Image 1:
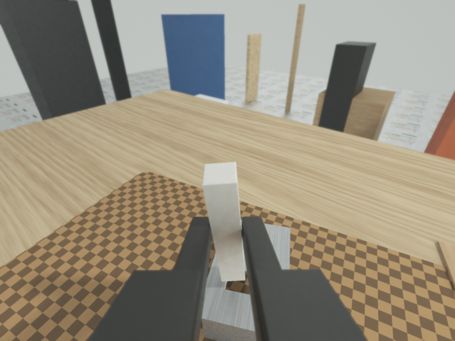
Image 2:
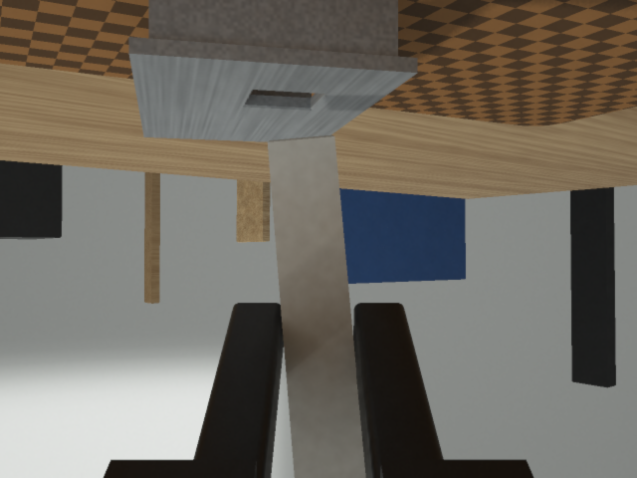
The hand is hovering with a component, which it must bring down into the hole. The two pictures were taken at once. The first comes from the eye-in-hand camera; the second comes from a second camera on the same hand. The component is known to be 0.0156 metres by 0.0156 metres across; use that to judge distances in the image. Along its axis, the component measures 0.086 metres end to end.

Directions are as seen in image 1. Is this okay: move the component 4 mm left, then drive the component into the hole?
No. That move goes the wrong way. Swing the component's rear end 5° right and 5° to the far side, pivoting on its tip. Turn it 13° clockwise, as seen from its rear end. Shift the component 4 mm right. Then guide it straight in.
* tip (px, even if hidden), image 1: (233, 270)
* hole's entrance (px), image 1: (239, 280)
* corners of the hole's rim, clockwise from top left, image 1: (230, 267), (252, 272), (249, 294), (224, 288)
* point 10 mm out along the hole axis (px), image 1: (239, 271)
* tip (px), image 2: (301, 145)
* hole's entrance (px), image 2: (284, 100)
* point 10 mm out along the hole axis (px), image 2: (284, 141)
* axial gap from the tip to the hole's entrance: 11 mm
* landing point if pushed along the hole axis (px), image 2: (301, 101)
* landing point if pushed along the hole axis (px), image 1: (233, 279)
